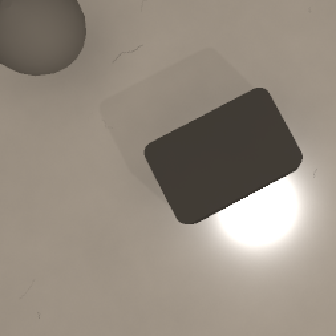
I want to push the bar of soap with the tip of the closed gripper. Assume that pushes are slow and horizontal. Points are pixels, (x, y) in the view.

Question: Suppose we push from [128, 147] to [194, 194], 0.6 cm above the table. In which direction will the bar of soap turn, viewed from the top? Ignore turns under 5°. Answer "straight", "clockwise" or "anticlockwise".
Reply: anticlockwise
